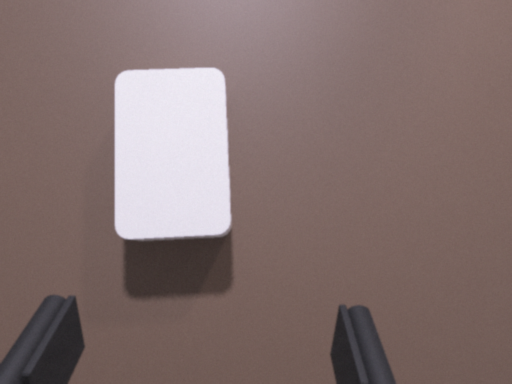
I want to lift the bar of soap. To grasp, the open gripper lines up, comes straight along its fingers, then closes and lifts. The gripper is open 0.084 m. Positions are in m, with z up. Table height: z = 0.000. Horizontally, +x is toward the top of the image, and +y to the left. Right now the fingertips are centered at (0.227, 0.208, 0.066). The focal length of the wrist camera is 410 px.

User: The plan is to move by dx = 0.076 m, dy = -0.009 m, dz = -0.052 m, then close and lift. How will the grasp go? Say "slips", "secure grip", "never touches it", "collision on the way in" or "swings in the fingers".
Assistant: collision on the way in
